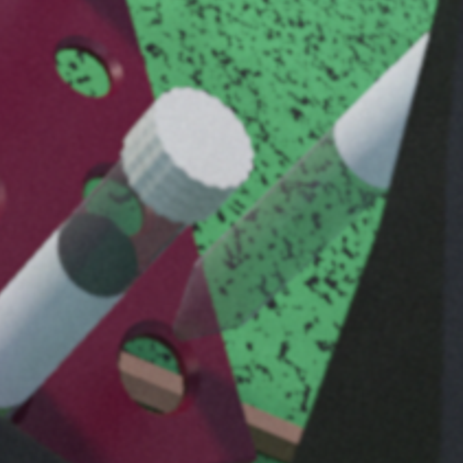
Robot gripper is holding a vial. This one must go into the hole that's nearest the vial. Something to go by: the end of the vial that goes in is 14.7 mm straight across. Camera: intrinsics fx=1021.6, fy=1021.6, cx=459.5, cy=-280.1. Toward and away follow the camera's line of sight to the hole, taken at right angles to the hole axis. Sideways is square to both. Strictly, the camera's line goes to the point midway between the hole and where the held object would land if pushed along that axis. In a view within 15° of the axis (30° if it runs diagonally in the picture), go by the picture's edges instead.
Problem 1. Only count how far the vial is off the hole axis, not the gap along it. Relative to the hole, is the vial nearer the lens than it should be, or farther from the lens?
Farther
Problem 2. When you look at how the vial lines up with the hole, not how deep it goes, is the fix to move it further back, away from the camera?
No
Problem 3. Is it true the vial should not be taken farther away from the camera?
Yes
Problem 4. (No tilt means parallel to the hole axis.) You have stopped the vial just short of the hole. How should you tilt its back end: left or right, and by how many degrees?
Left, 2°
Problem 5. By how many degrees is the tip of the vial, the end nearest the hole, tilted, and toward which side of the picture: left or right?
2° to the left
